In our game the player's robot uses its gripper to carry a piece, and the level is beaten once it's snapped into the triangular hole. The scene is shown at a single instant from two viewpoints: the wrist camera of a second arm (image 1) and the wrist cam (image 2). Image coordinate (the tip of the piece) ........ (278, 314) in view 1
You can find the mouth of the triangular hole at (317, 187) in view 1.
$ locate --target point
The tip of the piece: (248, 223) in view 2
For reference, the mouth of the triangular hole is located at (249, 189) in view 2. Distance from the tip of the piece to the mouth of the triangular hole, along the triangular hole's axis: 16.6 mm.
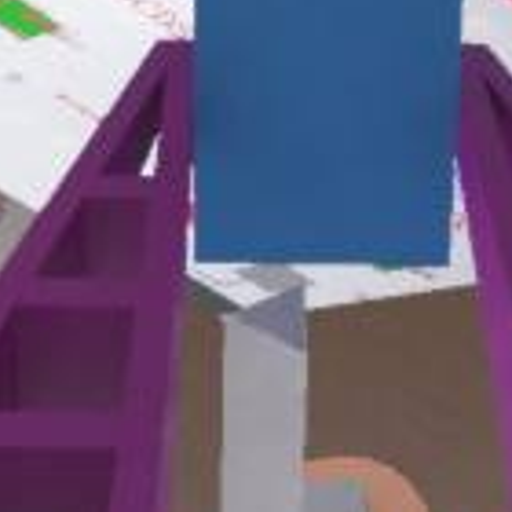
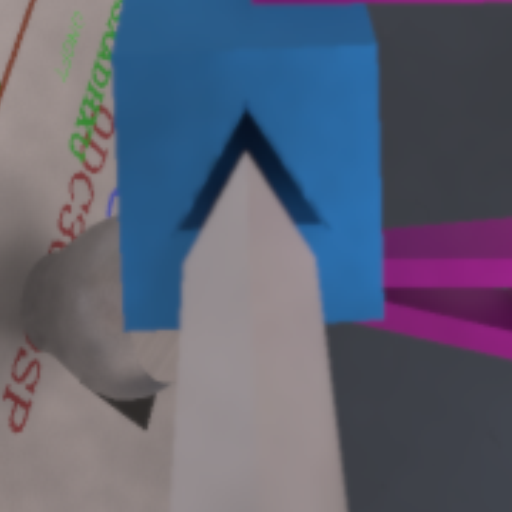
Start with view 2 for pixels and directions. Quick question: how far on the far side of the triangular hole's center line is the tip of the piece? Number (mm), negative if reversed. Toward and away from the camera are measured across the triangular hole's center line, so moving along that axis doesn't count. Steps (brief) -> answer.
View 2: tip at (248, 223), triangular hole at (249, 189)
View 1: tip at (278, 314), triangular hole at (317, 187)
Let g be the gap along the axis, d the offset away from view 2's camera, and s the offset to the right in view 2
s ≈ -0.2 mm
In view 2 it looks 2.6 mm out along the axis: 0.38 g + 0.93 d = 2.6
In view 1 it looks 13.1 mm out along the axis: 0.79 g - 0.03 d + 0.61 s = 13.1
Solving: g = 16.6 mm, d = -4.0 mm
=> -4.0

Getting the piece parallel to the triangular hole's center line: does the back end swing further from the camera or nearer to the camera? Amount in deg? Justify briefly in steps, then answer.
Tip at (248, 223)
30 mm back along its center line: (254, 415)
If it were straight, that would be at (255, 418)
The difference has a component of 3.3 px nearer to the camera
At about 15.01 px/mm, that's 3.3 / 15.01 = 0.2 mm
Its back end leans asin(0.2 / 30) = 0° that way
=> 0°

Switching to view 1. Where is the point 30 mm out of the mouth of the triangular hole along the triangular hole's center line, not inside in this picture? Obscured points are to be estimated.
(311, 416)

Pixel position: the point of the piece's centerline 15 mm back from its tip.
(275, 425)

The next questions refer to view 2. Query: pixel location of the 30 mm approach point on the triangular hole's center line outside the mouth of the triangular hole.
(255, 350)

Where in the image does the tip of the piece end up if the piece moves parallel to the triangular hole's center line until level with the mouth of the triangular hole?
(245, 147)

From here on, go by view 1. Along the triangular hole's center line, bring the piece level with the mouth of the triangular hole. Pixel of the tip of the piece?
(281, 185)
